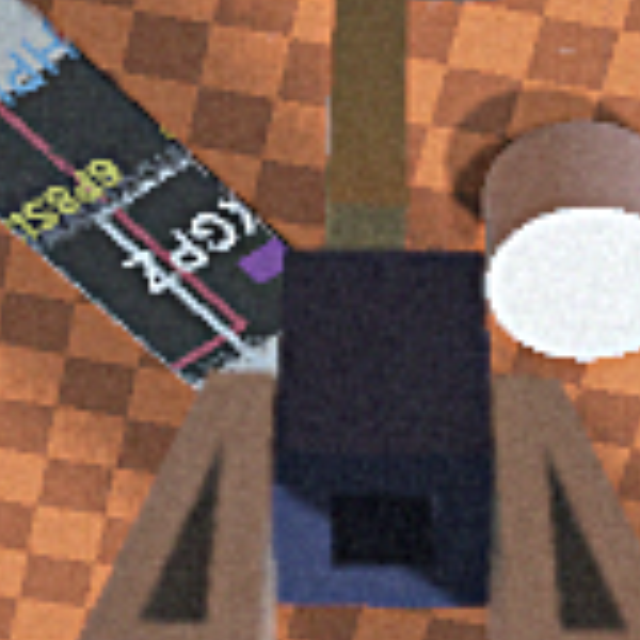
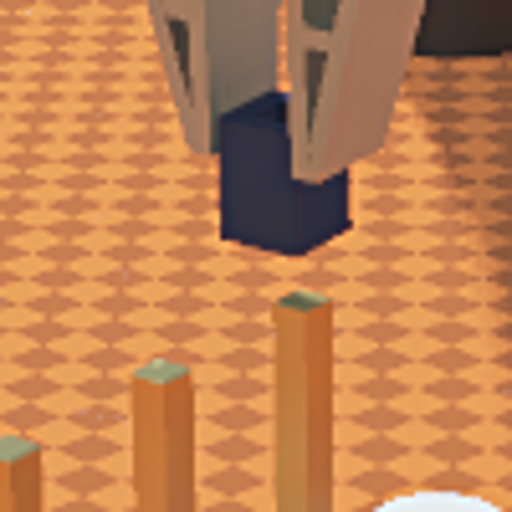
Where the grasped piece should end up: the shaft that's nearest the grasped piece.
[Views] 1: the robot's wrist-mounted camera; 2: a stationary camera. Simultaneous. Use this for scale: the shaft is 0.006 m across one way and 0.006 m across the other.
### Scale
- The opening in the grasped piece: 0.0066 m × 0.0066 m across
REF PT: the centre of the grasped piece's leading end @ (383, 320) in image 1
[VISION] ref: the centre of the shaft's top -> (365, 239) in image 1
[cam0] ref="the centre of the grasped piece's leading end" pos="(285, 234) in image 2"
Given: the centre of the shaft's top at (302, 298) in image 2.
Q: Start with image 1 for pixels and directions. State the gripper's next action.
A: Roll the grasped piece 4° clockwise, as seen from its back end. Move the grasped piece 1.4 mm to the left and 1.9 mm further from the camera. Then push it straight on.
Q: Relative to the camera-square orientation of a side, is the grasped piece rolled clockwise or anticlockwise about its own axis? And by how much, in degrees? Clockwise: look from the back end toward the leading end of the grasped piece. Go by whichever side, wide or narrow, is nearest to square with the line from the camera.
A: 0°
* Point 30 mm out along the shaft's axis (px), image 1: (360, 574)
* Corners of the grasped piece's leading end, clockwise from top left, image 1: (283, 243), (485, 246), (480, 394), (286, 390)
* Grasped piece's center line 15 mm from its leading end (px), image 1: (382, 491)
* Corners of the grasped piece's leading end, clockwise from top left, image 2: (217, 239), (274, 209), (353, 229), (297, 260)
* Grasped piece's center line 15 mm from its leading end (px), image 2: (284, 134)
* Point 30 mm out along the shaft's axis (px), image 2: (300, 98)
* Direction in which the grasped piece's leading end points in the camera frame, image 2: [0.03, 0.90, 0.44]
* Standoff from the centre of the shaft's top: 10.1 mm
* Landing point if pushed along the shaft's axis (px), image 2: (286, 300)
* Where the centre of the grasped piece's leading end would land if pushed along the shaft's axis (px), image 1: (384, 220)
